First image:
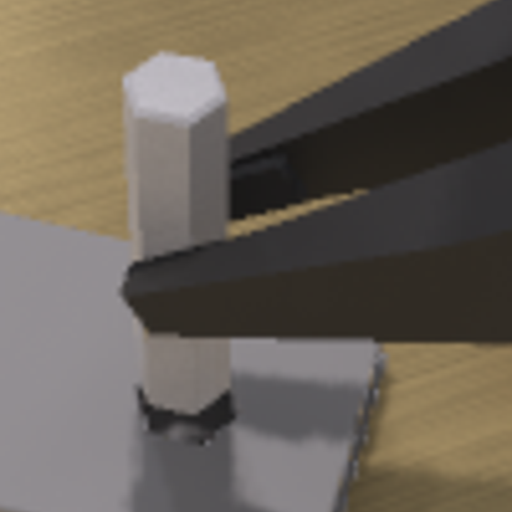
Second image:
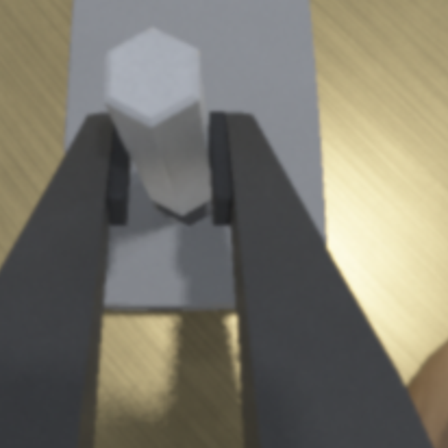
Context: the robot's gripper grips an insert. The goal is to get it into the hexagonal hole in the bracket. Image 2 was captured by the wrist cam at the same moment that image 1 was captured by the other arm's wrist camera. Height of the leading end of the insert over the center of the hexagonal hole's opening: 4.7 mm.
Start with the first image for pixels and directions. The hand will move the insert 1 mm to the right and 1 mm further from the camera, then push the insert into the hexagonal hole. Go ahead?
Not yet. Swing the insert's top 2 degrees further from the camera, pivoting on its lower end. Then make that move, and slide it straight in.
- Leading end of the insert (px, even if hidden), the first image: x=182, y=380
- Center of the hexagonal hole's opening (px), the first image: x=187, y=400
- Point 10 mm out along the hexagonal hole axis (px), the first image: x=189, y=346
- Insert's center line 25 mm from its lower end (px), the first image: x=178, y=244
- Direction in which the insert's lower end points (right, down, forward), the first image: [0.08, 0.75, 0.66]
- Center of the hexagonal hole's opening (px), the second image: x=188, y=190
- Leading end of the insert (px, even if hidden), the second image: x=182, y=182
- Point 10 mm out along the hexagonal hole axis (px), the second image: x=187, y=178
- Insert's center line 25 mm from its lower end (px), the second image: x=170, y=141
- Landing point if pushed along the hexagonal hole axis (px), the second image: x=183, y=188
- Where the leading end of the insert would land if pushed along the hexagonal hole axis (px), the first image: x=182, y=405
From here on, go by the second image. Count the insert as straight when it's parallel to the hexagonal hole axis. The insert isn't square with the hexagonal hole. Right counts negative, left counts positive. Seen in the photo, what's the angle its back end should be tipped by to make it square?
-2°
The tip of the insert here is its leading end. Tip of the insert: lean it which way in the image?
Left
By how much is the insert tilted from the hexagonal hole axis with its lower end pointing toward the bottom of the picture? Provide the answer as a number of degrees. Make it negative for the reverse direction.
1
